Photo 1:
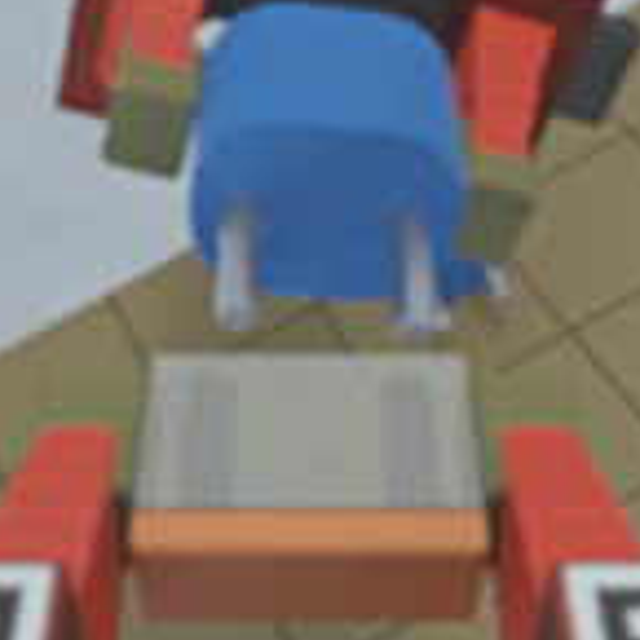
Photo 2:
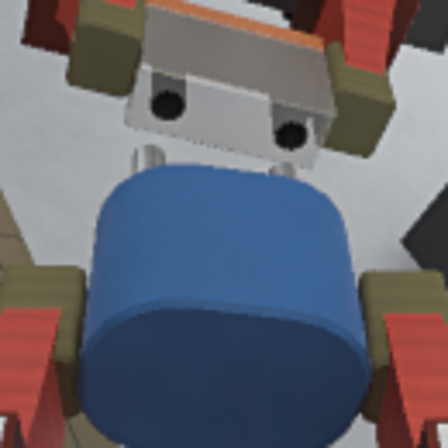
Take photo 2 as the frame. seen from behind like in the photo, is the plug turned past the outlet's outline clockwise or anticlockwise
anticlockwise
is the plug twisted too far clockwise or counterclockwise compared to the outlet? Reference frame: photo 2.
counterclockwise
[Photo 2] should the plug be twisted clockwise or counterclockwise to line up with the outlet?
clockwise
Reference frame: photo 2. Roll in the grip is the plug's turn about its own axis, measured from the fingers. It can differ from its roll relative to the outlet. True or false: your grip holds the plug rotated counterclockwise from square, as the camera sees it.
False
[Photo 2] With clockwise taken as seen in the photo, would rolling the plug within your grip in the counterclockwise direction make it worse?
No
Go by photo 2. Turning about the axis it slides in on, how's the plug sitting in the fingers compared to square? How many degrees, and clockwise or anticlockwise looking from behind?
9 degrees clockwise
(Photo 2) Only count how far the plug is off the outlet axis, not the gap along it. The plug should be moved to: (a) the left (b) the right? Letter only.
b
